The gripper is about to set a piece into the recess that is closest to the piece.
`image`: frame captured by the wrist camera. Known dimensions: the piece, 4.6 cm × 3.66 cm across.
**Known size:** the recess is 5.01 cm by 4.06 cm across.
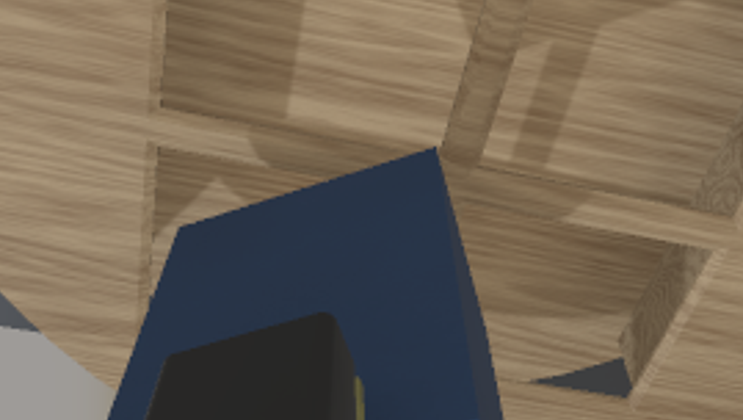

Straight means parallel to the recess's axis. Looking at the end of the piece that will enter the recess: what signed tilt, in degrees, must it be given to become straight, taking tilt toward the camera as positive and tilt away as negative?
6°

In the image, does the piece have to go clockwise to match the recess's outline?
Yes.

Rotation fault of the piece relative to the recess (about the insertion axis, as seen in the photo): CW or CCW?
CCW

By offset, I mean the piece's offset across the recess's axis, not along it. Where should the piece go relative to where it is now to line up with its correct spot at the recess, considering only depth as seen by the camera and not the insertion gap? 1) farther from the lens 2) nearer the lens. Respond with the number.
1

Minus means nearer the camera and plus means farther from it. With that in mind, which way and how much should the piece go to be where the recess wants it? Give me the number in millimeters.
+9 mm

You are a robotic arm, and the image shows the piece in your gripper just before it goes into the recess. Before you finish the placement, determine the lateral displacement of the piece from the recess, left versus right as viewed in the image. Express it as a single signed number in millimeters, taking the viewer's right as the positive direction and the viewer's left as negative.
+11 mm

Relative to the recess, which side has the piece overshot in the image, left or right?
Right

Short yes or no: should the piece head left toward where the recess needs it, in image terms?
Yes
